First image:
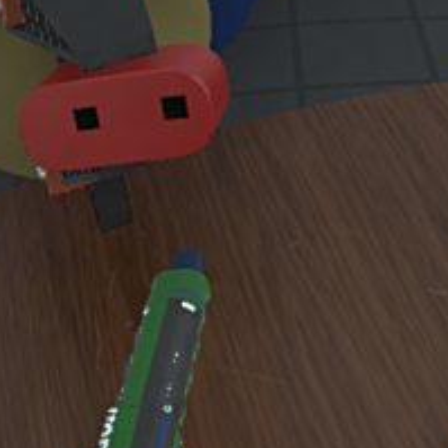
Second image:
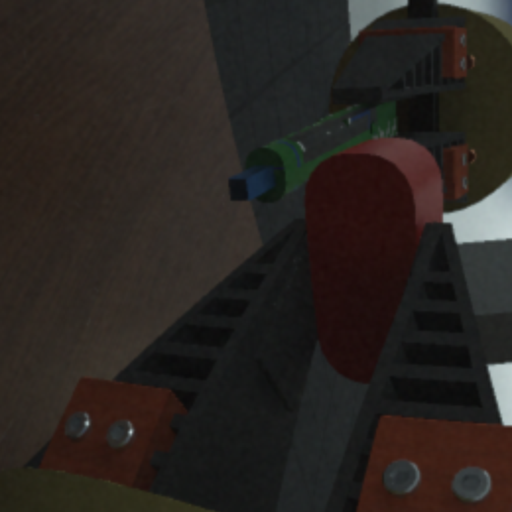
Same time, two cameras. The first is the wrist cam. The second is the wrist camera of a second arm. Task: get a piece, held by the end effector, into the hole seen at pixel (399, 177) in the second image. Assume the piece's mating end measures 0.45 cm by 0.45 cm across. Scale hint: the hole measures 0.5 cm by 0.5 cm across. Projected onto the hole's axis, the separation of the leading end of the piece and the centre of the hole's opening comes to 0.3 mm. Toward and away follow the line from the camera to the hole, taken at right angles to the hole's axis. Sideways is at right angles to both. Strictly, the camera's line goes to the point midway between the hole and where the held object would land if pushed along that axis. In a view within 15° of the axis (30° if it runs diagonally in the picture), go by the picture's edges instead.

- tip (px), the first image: (189, 258)
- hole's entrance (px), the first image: (174, 107)
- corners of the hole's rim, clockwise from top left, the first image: (160, 97), (185, 94), (189, 118), (164, 120)
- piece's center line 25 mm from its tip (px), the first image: (170, 328)
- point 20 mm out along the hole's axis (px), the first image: (149, 149)
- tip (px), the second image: (238, 189)
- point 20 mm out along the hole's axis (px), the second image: (429, 158)
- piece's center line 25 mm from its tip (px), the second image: (291, 162)
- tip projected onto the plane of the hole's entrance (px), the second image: (237, 190)
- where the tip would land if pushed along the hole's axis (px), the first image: (190, 257)

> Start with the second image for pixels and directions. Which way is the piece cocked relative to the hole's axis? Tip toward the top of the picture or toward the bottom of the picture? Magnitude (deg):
2° down

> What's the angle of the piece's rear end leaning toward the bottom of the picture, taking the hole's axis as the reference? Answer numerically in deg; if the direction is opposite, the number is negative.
-2

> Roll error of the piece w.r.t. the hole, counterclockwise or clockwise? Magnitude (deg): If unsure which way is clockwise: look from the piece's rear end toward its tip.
1° clockwise

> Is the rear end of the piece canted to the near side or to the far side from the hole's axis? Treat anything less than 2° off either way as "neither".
neither

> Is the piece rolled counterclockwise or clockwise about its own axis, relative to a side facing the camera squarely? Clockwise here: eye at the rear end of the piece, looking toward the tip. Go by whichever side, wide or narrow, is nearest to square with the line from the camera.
counterclockwise

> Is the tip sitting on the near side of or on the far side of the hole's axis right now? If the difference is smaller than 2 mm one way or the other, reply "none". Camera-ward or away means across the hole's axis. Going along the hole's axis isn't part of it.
far side

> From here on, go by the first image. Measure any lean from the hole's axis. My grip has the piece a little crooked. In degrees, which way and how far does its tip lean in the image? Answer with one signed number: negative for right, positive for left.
2°

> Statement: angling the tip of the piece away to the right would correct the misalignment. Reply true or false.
true

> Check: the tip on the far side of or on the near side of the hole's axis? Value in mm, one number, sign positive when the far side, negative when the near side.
31.0

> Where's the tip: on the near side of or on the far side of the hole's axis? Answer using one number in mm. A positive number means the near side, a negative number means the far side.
-31.0
